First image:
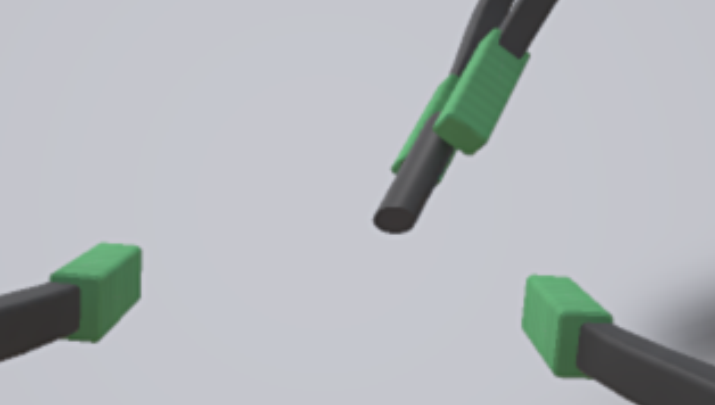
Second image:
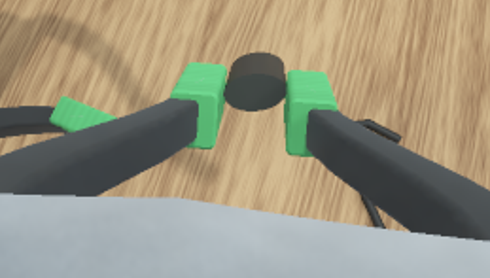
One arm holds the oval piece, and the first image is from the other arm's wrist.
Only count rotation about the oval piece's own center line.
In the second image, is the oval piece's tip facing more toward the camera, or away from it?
Away
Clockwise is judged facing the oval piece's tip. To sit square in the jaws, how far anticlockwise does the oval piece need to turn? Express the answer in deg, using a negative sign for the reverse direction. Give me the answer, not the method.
+10
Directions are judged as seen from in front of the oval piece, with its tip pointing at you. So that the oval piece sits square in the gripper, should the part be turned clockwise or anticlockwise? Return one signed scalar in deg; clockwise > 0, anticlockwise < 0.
-10
